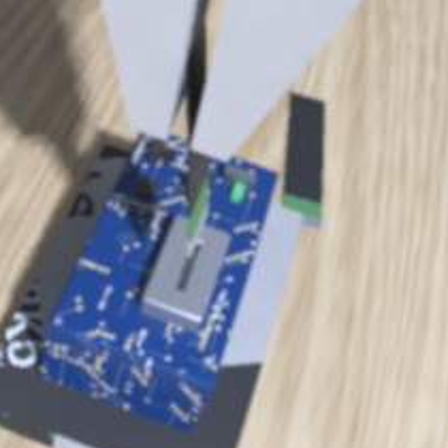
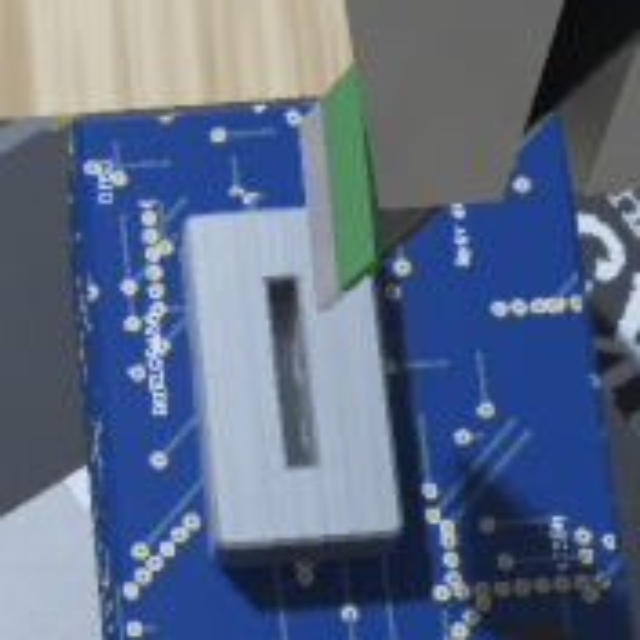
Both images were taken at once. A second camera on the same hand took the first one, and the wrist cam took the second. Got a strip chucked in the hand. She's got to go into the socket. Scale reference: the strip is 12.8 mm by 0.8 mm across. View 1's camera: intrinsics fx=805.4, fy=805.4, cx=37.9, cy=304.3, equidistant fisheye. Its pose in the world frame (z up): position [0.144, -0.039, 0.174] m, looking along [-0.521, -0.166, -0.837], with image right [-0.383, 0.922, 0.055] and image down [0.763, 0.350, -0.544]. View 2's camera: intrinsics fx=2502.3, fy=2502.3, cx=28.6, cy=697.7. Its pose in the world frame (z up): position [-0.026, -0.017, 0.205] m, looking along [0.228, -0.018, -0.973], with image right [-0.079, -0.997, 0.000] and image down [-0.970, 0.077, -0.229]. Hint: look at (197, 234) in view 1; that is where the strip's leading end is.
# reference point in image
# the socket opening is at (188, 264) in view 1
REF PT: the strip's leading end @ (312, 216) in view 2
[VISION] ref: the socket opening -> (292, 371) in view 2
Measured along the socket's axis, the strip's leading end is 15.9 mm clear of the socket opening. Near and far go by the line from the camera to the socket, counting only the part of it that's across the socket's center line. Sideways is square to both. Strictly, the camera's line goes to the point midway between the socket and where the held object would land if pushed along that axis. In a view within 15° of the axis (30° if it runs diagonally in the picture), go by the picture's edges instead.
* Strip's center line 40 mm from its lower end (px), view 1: (196, 57)
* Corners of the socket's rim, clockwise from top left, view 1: (193, 239), (201, 242), (184, 290), (174, 287)
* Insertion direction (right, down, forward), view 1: [-0.06, 0.54, 0.84]
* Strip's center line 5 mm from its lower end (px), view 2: (340, 189)
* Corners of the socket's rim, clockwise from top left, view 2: (268, 280), (296, 278), (317, 464), (288, 466)
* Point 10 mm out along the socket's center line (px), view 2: (307, 318)
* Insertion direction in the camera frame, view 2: [0.00, 0.23, 0.97]
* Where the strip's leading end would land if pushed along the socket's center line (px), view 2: (288, 309)
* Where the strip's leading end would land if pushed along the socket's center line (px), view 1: (181, 280)

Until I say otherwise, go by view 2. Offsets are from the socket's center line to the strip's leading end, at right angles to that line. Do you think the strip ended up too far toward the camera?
No

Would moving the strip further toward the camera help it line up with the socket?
Yes

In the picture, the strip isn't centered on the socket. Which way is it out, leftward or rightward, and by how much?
Leftward, 1.5 mm

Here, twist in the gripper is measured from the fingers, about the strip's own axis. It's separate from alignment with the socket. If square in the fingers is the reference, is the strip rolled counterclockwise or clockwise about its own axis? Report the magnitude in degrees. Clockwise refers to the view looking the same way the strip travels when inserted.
Clockwise, 1°

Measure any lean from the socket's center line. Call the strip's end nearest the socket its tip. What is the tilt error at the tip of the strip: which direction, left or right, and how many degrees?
Left, 14°

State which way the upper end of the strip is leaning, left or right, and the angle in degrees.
Right, 14 degrees
